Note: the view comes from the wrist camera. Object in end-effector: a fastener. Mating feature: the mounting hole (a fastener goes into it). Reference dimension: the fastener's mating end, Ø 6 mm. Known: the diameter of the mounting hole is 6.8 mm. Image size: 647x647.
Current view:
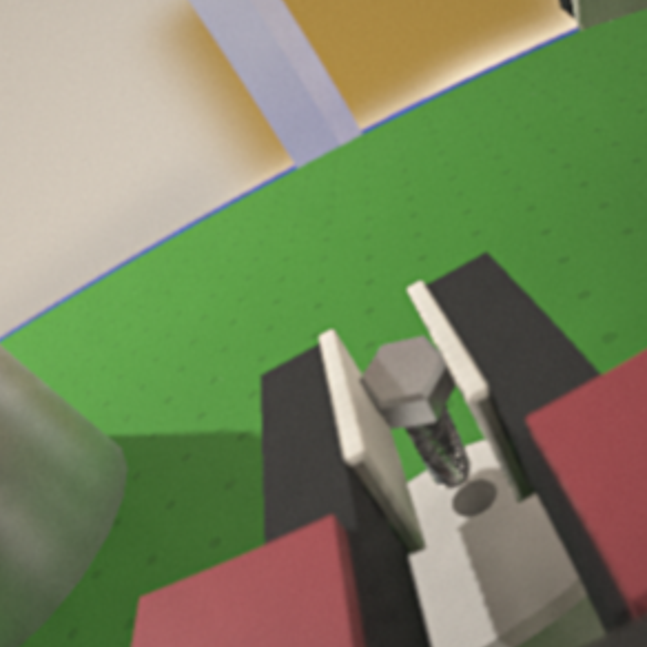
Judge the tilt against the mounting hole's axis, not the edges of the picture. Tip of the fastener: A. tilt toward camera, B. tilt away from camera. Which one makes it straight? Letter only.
A

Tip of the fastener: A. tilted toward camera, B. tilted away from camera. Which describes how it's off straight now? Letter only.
B
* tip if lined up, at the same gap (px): (466, 482)
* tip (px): (451, 470)

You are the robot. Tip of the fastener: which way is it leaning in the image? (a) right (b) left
b

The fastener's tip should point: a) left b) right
b
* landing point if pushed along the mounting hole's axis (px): (460, 486)
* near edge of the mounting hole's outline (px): (482, 513)
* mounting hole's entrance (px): (474, 497)
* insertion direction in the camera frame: [0.53, 0.75, 0.39]
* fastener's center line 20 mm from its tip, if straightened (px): (391, 363)

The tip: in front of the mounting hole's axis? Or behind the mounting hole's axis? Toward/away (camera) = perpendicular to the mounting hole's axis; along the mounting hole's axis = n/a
behind

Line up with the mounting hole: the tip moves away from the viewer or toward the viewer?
toward
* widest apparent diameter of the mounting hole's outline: 49 px
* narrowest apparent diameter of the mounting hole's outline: 34 px
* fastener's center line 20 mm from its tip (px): (409, 385)
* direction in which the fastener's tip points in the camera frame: [0.47, 0.63, 0.62]
